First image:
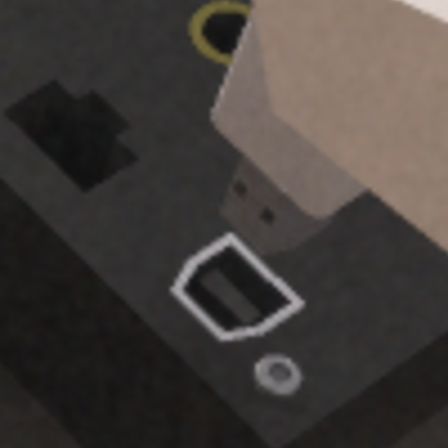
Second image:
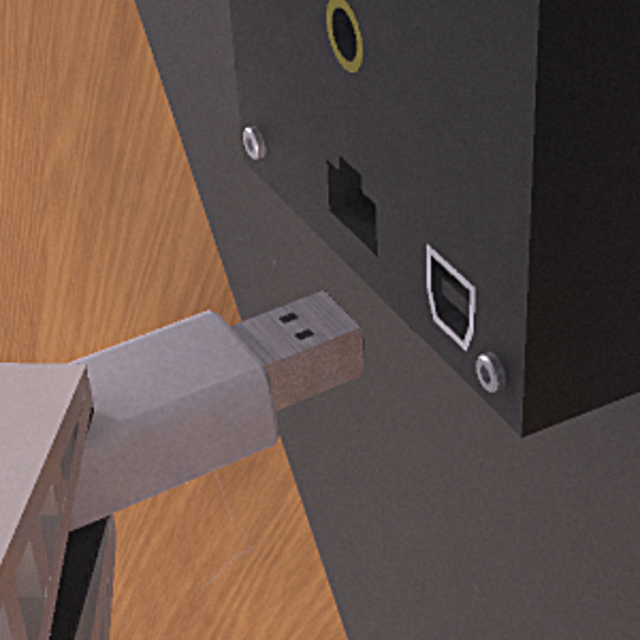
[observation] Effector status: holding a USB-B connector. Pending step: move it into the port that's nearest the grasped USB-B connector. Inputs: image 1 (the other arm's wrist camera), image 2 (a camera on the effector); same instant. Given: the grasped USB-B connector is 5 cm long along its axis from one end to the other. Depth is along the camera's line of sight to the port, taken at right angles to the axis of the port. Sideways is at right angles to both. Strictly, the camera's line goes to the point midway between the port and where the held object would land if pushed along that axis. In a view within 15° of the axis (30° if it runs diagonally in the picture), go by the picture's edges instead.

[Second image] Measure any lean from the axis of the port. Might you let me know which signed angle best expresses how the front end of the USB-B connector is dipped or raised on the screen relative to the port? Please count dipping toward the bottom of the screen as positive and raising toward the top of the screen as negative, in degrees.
-3°

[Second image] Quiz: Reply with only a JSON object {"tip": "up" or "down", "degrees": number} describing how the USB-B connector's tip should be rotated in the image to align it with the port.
{"tip": "down", "degrees": 3}

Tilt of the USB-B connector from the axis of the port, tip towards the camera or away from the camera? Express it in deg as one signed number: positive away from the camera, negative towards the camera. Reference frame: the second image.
-1

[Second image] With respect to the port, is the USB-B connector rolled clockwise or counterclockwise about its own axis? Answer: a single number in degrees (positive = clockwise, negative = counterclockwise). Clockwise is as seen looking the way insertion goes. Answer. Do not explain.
0

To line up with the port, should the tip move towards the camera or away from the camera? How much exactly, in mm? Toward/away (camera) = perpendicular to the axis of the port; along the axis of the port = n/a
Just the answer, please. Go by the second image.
0.0 mm
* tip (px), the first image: x=268, y=215
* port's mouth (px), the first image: x=232, y=292
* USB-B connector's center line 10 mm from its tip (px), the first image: x=295, y=155
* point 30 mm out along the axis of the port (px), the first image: x=321, y=103
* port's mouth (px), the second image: x=450, y=300
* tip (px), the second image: x=347, y=335
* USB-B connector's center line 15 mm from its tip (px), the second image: x=220, y=385
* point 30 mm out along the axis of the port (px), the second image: x=199, y=385
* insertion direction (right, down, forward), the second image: [0.84, -0.33, 0.42]
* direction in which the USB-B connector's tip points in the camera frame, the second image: [0.84, -0.38, 0.40]
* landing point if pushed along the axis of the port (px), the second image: x=450, y=300
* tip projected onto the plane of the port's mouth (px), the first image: x=232, y=291
